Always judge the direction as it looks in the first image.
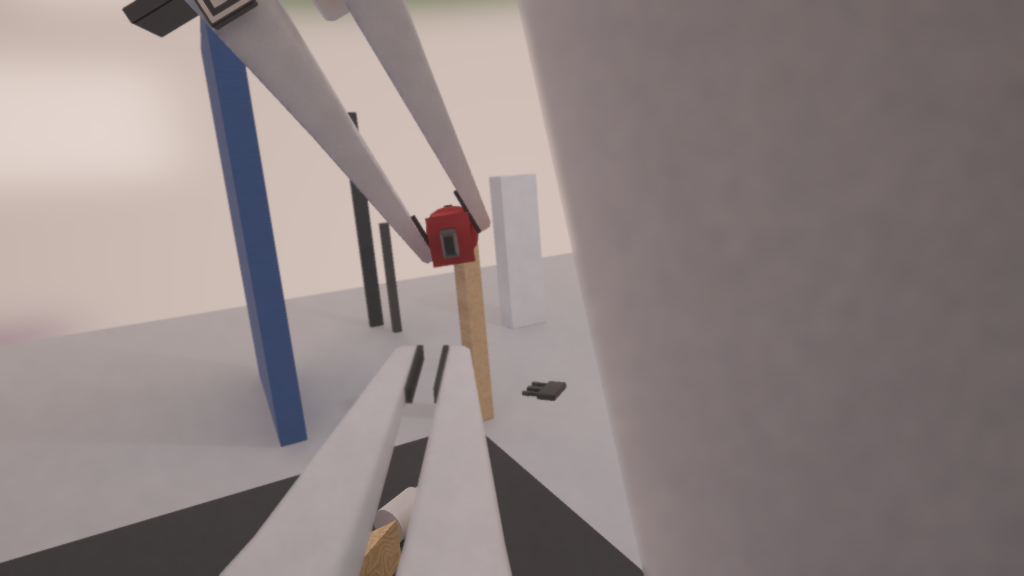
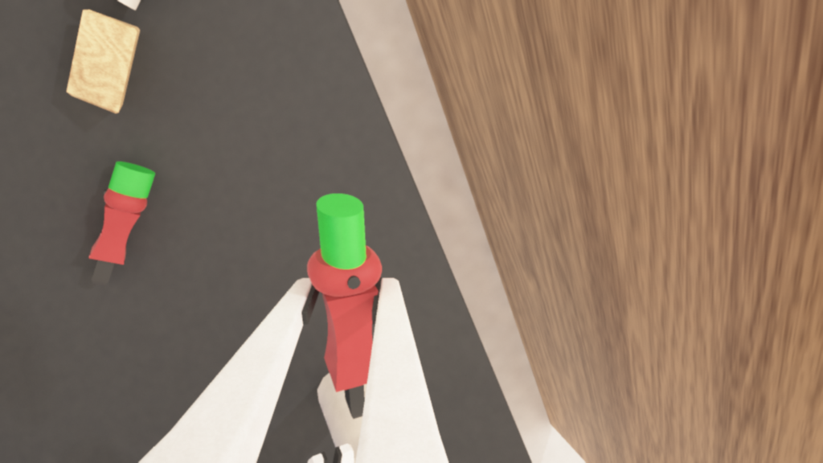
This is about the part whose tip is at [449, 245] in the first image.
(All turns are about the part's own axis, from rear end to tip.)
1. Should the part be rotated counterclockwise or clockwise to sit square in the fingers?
Counterclockwise
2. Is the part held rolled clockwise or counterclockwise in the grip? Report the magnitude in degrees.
Clockwise, 22 deg
